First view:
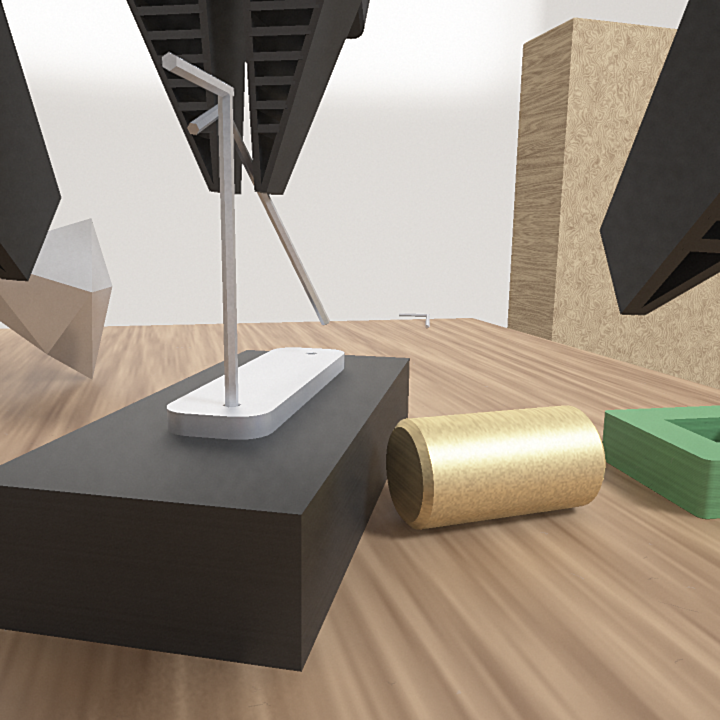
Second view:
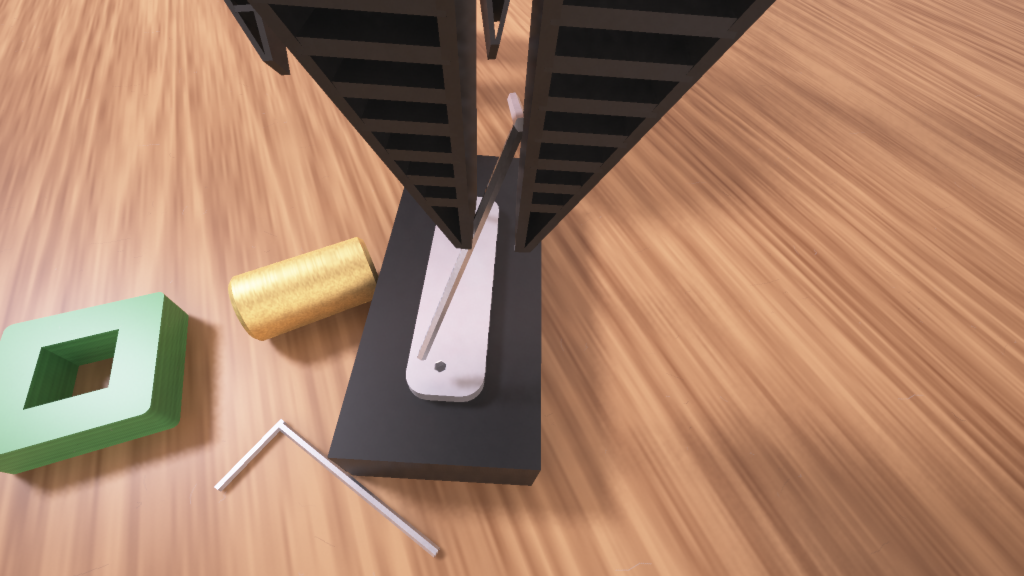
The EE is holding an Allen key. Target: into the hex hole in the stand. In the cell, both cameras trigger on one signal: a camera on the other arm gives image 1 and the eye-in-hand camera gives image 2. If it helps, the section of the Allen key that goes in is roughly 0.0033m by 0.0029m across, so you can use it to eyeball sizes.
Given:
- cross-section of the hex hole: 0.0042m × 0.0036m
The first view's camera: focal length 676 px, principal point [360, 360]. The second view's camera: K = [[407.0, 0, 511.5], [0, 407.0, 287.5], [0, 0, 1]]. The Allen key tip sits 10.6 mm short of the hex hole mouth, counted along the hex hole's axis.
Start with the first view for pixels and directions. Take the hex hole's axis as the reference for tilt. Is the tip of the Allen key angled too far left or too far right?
Too far right
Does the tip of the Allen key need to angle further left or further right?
Further left
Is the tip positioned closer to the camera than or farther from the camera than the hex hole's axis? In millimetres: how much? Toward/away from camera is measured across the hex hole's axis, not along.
0.6 mm farther
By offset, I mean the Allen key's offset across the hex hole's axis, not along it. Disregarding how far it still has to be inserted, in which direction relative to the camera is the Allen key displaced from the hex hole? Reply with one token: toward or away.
away
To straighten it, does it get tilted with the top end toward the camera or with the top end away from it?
Top away
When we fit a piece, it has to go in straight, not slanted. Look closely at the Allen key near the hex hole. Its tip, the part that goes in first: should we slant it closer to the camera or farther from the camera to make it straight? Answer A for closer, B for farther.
A
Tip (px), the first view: [326, 323]
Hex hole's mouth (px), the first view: [311, 353]
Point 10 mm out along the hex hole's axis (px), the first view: [311, 325]
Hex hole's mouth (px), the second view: [440, 366]
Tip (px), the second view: [421, 357]
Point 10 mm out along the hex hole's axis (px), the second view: [437, 353]
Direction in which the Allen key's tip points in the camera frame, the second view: [-0.40, 0.76, 0.51]
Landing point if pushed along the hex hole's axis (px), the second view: [425, 370]
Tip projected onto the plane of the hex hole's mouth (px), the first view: [325, 353]
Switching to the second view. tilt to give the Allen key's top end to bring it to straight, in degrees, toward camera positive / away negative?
+13°
